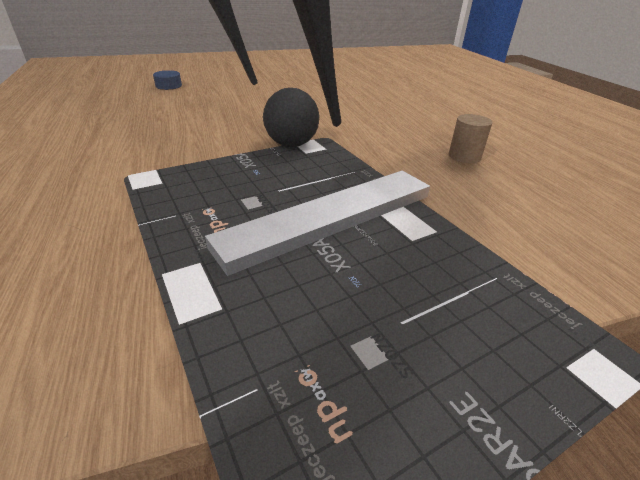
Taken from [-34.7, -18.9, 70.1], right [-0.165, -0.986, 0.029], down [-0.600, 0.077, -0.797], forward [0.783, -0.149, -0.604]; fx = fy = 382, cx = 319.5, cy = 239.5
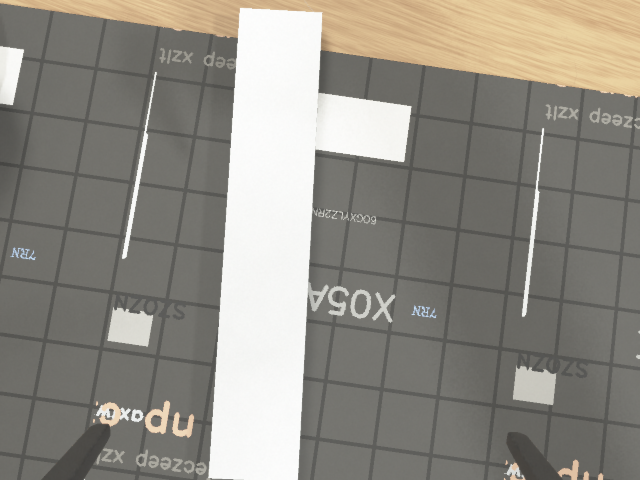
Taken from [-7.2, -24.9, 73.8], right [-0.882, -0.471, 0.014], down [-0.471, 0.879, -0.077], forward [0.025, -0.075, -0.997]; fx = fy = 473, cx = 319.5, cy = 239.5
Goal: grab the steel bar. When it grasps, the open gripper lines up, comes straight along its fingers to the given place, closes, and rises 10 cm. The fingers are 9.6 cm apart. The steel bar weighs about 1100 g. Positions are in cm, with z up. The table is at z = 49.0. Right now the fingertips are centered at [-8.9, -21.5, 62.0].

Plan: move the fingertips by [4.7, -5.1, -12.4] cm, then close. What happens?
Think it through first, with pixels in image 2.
Open fingertips: [184, 217] and [370, 222]
Their height above the table: 0.6 cm
Way in: clear.
The fingers overlap it by 0.9 cm from their tips.
Width at the pads: 4.2 cm
Once gripped, the pads press on it head-on.
Weight: about 1100 g
Center of mass: [269, 237]
The pads can hold that.
Answer: It's held firmly, and lifts cleanly.

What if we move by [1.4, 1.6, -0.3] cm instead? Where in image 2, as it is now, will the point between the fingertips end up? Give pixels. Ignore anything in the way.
[228, 460]

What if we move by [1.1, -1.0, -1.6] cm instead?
[292, 364]

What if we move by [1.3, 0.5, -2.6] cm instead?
[262, 399]

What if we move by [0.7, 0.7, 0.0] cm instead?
[269, 444]
